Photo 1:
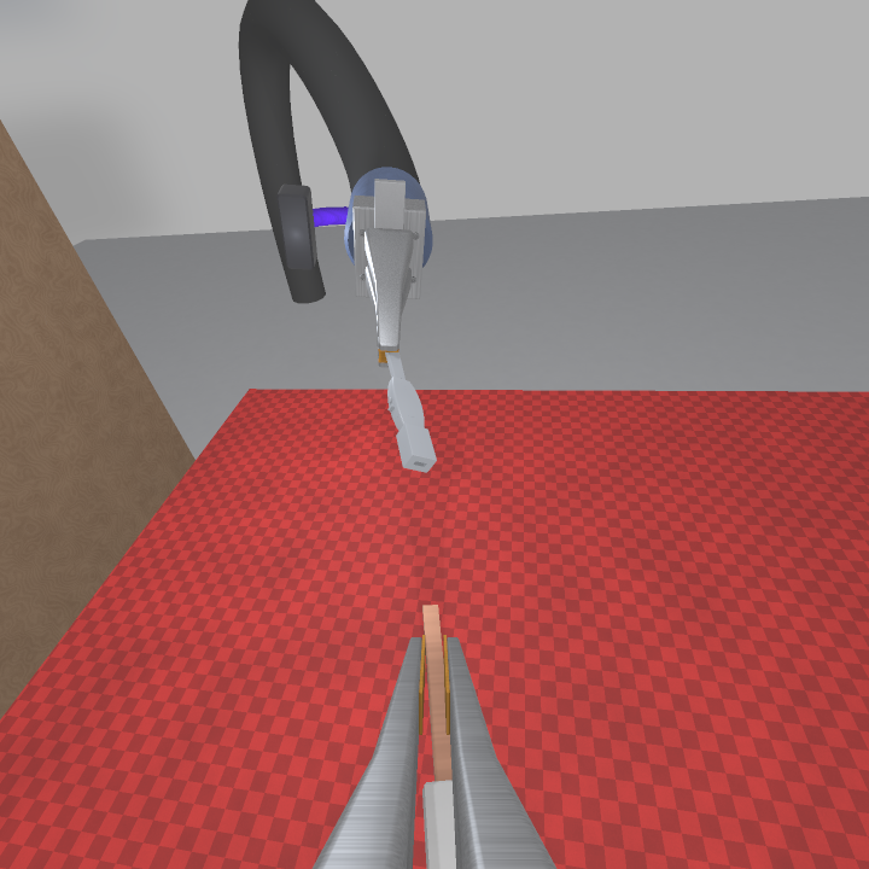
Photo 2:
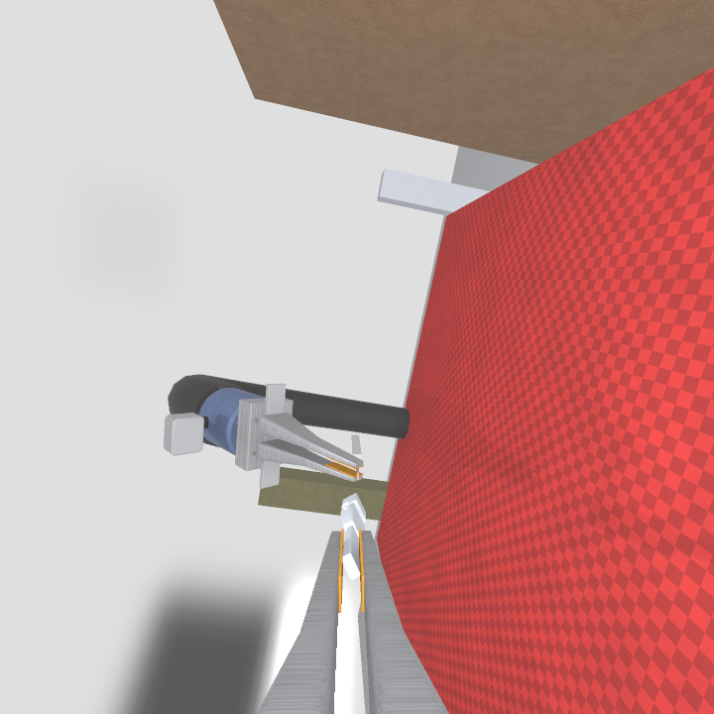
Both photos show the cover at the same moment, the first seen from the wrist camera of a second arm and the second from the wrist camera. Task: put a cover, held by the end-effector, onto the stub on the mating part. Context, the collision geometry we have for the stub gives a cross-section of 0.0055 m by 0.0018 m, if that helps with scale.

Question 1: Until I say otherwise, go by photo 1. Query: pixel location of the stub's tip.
(430, 606)
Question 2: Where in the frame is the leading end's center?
(420, 464)
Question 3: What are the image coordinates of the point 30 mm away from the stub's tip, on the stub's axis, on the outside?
(424, 534)
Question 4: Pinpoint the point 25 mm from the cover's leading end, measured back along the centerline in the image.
(410, 425)
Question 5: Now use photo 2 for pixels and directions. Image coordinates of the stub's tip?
(357, 476)
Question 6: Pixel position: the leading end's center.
(354, 506)
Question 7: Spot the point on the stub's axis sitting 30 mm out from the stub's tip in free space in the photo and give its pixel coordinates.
(358, 488)
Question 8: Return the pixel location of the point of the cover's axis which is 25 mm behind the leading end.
(353, 516)
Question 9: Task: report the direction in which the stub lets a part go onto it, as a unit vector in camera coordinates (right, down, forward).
[-0.02, 0.03, 1.00]
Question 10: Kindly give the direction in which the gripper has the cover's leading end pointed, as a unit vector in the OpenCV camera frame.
[0.01, 0.16, 0.99]
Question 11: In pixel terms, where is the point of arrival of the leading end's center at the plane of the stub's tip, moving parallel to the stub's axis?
(353, 476)
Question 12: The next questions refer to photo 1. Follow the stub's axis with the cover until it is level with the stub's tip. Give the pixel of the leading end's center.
(431, 601)
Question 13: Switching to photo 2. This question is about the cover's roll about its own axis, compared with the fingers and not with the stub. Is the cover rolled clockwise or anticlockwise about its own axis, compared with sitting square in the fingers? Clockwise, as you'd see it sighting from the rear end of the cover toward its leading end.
Anticlockwise
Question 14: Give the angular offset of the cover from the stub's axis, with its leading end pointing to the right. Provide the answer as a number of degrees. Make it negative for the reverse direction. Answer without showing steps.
1
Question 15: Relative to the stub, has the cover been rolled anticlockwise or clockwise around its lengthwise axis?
Anticlockwise
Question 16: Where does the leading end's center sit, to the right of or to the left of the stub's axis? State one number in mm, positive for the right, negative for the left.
-3.5
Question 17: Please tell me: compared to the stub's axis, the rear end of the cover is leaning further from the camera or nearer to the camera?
Nearer
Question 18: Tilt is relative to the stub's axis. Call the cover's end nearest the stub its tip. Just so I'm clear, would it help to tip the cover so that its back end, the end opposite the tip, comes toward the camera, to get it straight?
No
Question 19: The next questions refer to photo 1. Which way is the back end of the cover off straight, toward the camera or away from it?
Toward the camera, by 2°.
